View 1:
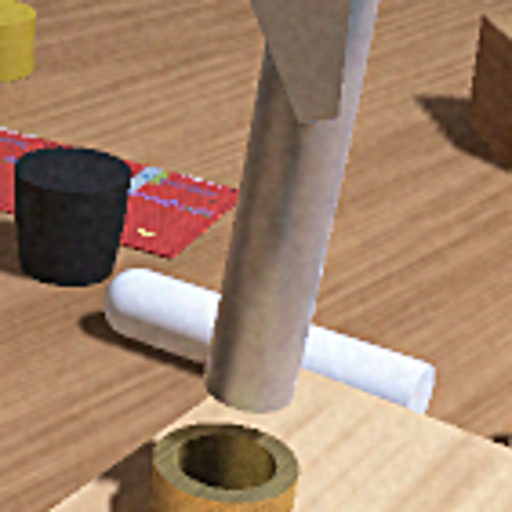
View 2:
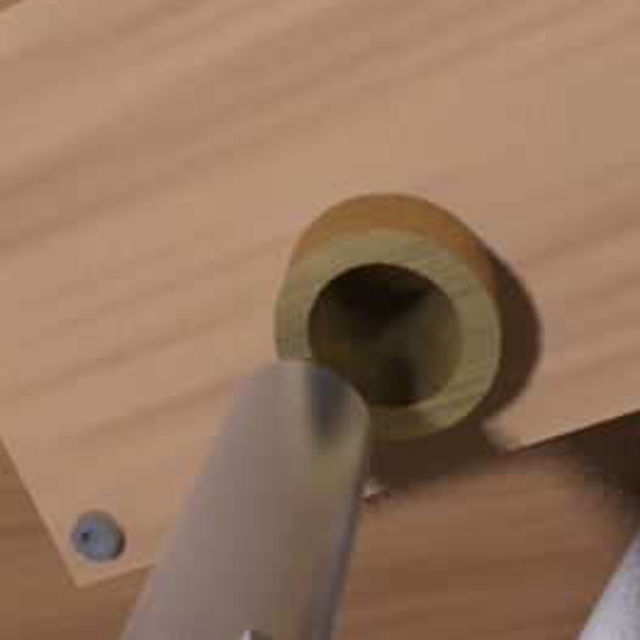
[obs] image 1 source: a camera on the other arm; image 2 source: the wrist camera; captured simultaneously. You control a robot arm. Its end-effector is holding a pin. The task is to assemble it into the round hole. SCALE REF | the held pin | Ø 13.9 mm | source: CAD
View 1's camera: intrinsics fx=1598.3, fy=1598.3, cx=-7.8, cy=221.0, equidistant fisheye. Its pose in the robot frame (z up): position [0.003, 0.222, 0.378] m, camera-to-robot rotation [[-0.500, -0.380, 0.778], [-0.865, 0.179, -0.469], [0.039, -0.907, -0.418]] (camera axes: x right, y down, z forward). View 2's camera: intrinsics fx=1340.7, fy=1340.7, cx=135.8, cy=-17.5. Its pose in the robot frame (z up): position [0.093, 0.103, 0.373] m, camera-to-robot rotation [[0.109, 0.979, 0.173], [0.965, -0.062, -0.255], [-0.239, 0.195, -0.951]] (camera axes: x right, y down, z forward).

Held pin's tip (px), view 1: (249, 386)
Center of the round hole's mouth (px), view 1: (226, 461)
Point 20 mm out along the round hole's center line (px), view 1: (242, 341)
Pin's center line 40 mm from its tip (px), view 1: (298, 145)
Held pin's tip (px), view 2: (299, 432)
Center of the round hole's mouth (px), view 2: (384, 336)
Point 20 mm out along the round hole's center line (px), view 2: (369, 444)
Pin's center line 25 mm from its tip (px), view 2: (252, 575)
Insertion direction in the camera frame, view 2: [0.24, -0.19, 0.95]
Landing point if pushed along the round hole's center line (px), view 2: (308, 393)
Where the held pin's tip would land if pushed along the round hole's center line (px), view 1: (243, 428)

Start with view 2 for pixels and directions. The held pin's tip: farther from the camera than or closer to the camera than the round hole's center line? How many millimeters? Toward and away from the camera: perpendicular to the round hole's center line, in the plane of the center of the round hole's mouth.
Farther, 7.9 mm

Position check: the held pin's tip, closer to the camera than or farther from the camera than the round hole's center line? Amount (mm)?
Farther, 7.9 mm

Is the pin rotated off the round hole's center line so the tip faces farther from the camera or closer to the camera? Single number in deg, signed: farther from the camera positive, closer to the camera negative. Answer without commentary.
4.6

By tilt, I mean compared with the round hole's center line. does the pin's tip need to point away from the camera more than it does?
no

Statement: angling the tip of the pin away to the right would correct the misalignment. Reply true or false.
false

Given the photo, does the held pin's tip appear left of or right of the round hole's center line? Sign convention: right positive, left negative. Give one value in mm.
-6.1

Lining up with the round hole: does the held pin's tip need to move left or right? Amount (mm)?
Right, 6.1 mm

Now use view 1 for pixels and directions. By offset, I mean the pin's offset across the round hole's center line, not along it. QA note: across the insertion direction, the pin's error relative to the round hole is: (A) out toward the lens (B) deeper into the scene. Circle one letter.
B
